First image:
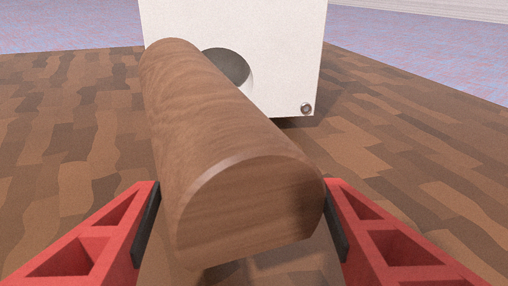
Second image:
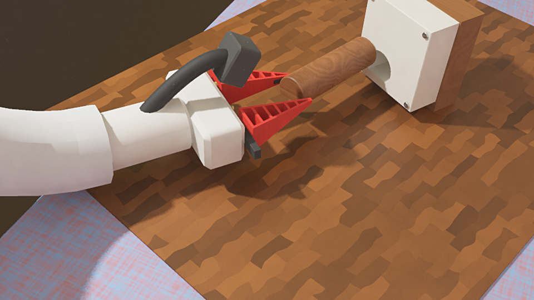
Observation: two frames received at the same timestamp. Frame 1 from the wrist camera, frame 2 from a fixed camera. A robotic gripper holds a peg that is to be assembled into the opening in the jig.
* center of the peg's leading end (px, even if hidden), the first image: (173, 71)
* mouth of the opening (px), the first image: (218, 83)
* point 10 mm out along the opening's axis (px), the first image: (219, 91)
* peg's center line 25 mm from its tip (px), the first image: (183, 89)
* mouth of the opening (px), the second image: (378, 67)
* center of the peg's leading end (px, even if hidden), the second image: (364, 51)
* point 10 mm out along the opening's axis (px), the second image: (370, 70)
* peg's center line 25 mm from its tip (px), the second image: (347, 60)
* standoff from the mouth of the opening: 3 mm
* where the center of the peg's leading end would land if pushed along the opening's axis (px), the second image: (366, 50)
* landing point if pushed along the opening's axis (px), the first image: (174, 69)
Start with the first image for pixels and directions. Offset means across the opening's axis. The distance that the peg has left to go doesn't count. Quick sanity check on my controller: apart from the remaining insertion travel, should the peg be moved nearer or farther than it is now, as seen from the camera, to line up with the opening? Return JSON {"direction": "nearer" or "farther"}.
{"direction": "farther"}
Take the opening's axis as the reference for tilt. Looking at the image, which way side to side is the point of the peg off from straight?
Left
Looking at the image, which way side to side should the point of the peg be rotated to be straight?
Right
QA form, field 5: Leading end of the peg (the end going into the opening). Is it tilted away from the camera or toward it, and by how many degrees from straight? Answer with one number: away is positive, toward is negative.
2°
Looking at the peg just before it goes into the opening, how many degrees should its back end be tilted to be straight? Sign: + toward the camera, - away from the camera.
-2°
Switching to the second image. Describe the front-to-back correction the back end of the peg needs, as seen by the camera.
Leaning away from the camera
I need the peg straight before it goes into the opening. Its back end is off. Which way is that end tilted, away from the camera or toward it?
Toward the camera.
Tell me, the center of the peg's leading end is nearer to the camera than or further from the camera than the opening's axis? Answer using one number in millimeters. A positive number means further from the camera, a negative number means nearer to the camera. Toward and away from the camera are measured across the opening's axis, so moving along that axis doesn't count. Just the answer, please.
9
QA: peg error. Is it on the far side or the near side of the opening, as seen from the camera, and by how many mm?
Far side, 9 mm
